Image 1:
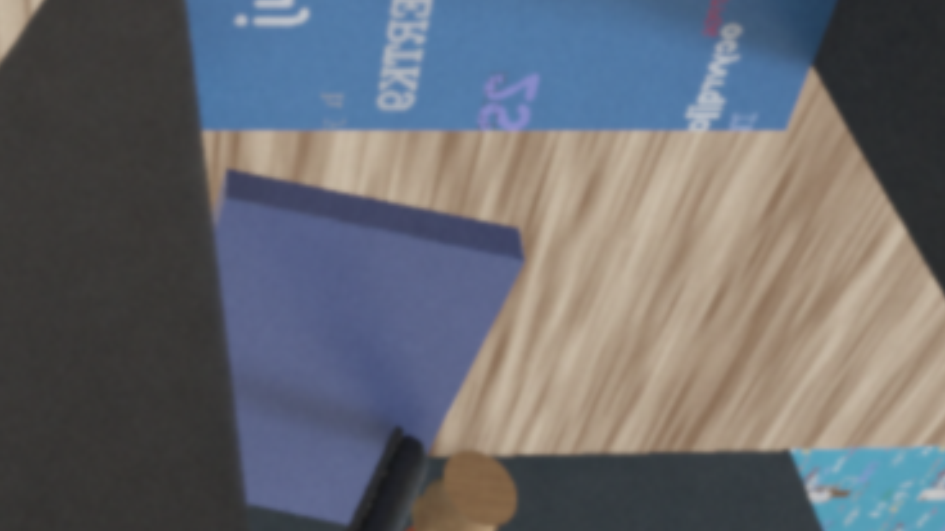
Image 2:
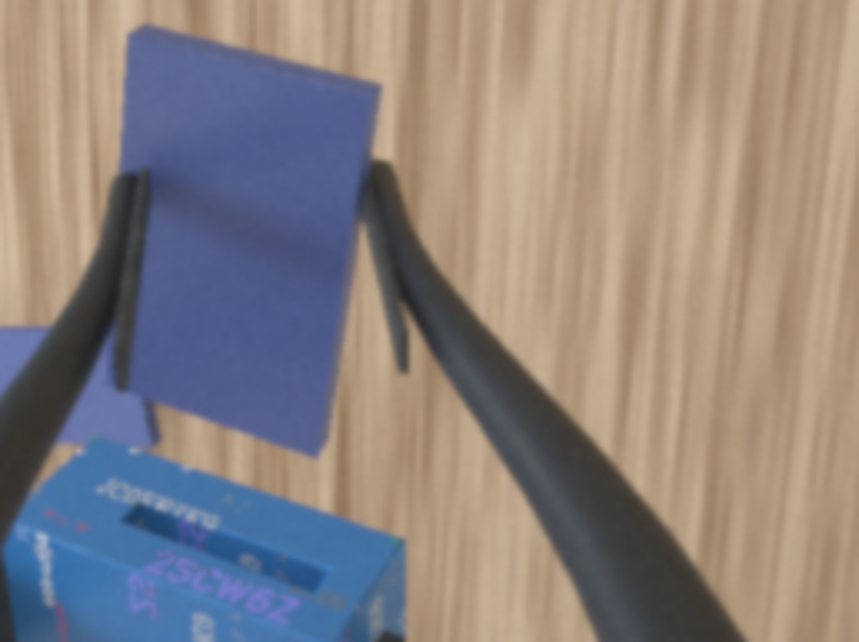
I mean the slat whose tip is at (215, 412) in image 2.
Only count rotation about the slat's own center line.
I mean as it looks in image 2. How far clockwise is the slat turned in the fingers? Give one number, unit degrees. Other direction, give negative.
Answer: 25
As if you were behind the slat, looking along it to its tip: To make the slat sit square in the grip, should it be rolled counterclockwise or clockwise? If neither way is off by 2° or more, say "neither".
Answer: Counterclockwise
